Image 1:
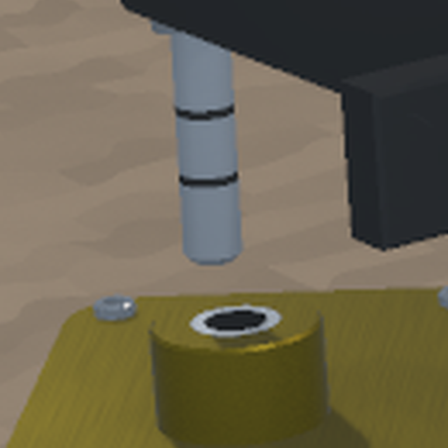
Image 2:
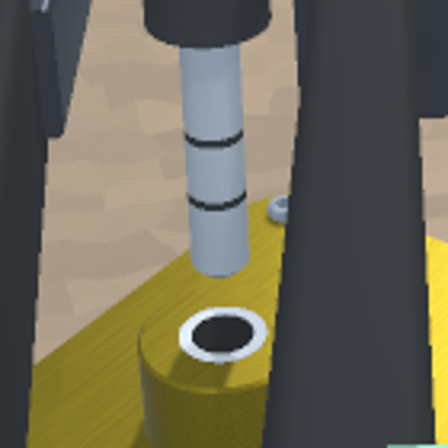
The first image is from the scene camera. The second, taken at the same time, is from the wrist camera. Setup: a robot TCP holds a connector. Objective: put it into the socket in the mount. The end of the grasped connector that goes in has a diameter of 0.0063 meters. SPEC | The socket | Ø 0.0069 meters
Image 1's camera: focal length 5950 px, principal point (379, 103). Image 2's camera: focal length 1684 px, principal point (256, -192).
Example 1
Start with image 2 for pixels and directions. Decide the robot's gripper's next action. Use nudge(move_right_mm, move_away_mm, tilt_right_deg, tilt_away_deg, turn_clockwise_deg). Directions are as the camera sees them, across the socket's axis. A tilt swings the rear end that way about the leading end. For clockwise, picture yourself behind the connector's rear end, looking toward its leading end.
nudge(-0.4, -3.9, -1, 0, 0)
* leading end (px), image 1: (213, 259)
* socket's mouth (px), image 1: (235, 320)
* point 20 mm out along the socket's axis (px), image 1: (221, 142)
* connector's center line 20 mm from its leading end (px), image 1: (203, 80)
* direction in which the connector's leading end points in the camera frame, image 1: [0.05, 0.96, 0.28]
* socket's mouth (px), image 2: (222, 334)
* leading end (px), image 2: (220, 266)
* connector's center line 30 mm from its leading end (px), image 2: (207, 19)
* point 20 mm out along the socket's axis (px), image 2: (209, 173)
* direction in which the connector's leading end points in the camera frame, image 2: [0.04, 0.94, 0.33]
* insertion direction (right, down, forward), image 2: [0.06, 0.94, 0.33]
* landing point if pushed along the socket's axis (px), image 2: (224, 311)
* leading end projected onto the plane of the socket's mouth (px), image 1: (217, 311)
